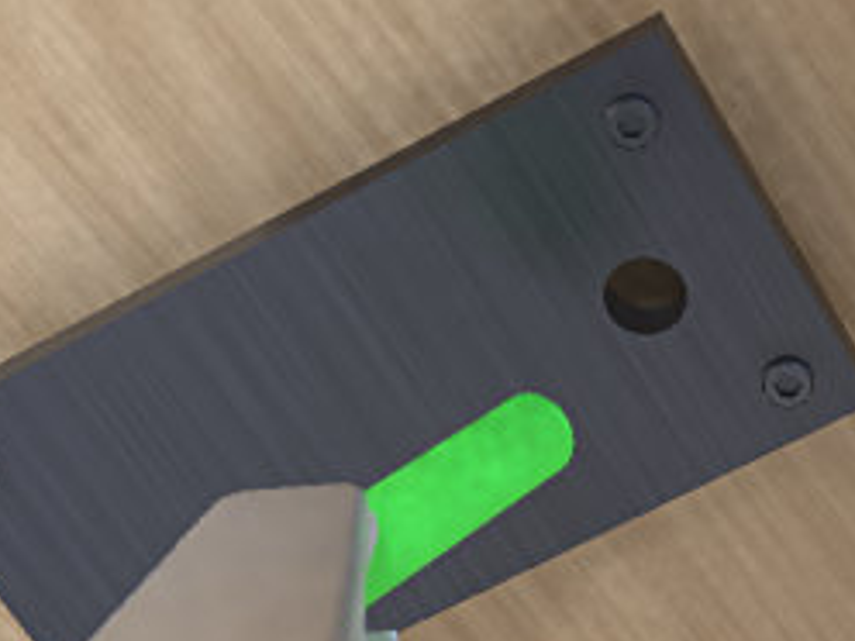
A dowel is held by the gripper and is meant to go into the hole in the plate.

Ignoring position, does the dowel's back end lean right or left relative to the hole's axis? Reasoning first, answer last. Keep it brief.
Leading end at (535,434)
20 mm back along its center line: (393,529)
If it were straight, that would be at (509,561)
The difference has a component of 120.9 px left
At about 14.39 px/mm, that's 120.9 / 14.39 = 8.4 mm
Its back end leans asin(8.4 / 20) = 25° that way, so its leading end points right
Answer: left

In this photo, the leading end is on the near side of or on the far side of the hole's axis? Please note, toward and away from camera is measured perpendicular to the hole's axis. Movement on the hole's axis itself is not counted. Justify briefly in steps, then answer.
Leading end at (535,434), hole at (645,296)
Gap along the axis ≈ 20.1 mm
Pushed straight in, it lands at (557,328)
Its miss has a component of 46.3 px to the far side
Scale that way ≈ 10.87 px/mm
Offset = 46.3 / 10.87 = 4.3 mm
Answer: far side
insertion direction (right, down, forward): [0.01, -0.43, 0.90]
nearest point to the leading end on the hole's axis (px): (632,399)
